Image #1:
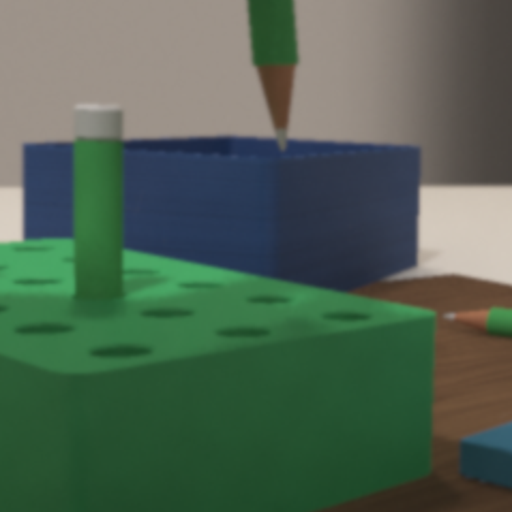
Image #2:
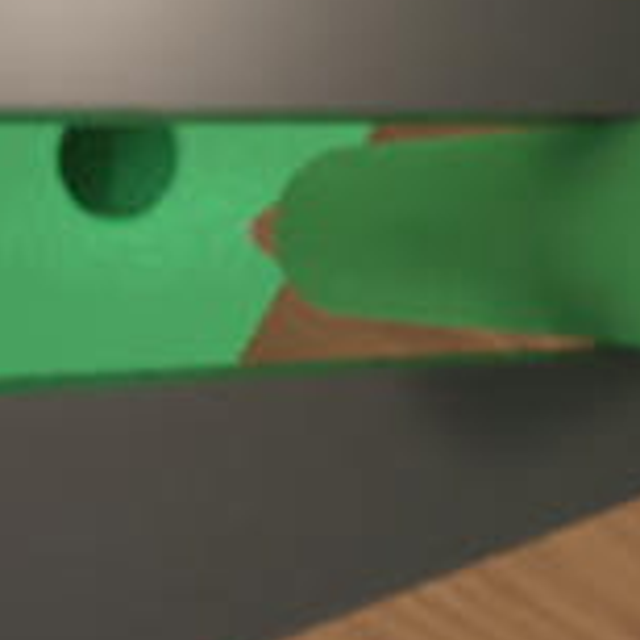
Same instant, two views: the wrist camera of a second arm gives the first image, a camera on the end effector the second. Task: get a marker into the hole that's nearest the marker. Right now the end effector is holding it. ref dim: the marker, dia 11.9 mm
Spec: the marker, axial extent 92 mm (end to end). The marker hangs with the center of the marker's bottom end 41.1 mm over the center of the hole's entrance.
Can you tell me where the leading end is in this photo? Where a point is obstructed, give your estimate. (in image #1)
[282, 150]

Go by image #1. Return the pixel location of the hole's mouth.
[269, 298]

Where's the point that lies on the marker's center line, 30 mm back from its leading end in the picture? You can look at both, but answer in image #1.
[273, 36]

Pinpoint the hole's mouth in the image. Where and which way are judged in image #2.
[119, 156]

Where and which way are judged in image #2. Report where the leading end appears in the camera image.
[249, 230]

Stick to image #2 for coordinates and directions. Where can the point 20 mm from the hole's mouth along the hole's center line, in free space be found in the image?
[185, 168]

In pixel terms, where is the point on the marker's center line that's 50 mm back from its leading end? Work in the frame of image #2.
[522, 232]

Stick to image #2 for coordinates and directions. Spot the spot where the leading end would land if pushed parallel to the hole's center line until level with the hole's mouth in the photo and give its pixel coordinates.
[102, 194]

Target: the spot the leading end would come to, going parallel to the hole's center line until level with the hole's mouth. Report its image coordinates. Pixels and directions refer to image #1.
[280, 300]

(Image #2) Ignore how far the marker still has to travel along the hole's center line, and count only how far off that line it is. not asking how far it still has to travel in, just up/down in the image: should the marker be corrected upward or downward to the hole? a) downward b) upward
b

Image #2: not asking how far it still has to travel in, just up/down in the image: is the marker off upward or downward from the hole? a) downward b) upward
a

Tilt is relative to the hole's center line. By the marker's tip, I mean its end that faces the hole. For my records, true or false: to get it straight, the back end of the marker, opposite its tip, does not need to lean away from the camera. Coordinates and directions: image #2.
False

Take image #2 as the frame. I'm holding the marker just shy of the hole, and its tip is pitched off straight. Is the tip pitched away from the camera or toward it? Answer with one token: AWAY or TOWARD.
AWAY

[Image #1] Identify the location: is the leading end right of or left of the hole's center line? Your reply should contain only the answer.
Right

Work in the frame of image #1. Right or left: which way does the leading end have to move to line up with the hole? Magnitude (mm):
Left, 2.8 mm

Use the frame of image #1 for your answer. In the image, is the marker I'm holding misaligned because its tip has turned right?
Yes
